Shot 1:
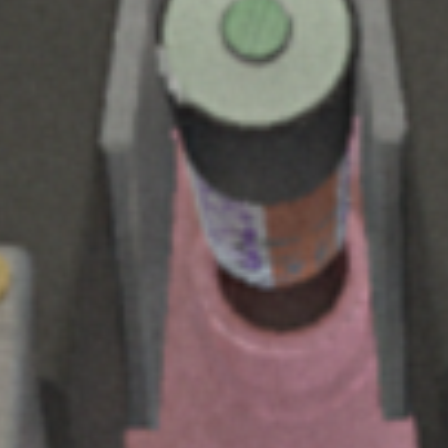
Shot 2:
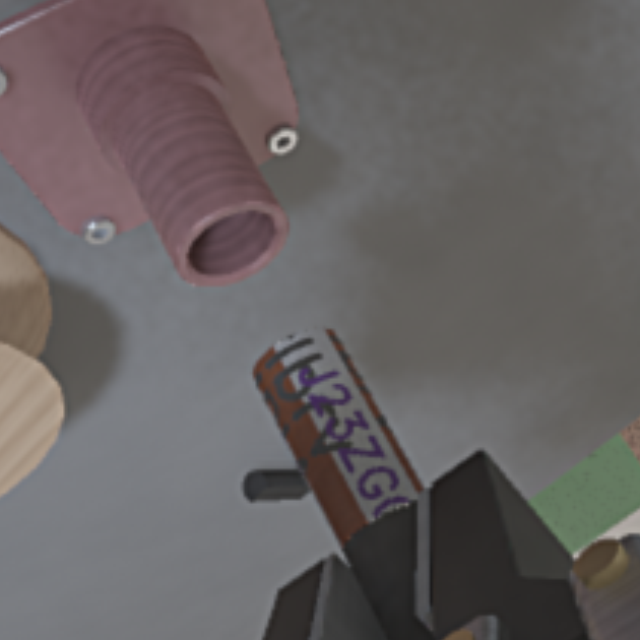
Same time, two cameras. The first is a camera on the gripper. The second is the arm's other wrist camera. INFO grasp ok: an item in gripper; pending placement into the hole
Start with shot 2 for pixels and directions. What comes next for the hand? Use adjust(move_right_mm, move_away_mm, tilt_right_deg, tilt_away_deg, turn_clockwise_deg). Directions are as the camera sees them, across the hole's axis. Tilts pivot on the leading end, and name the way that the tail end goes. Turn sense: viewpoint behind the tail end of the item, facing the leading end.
adjust(-0.1, -0.1, 0, 0, 0)
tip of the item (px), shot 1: [275, 208]
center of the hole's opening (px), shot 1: [281, 260]
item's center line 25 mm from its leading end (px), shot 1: [267, 134]
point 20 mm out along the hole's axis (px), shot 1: [276, 215]
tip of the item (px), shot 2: [295, 356]
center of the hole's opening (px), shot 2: [234, 247]
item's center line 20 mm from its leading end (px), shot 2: [356, 467]
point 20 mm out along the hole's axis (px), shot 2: [289, 347]
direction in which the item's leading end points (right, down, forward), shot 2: [-0.48, -0.81, 0.34]
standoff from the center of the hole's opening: 21.8 mm
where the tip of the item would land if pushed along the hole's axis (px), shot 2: [235, 248]
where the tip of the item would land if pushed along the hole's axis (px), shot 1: [281, 258]
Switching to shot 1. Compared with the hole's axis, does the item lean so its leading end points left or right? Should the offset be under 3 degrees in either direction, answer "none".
none
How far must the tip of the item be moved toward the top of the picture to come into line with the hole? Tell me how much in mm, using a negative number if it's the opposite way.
-0.2
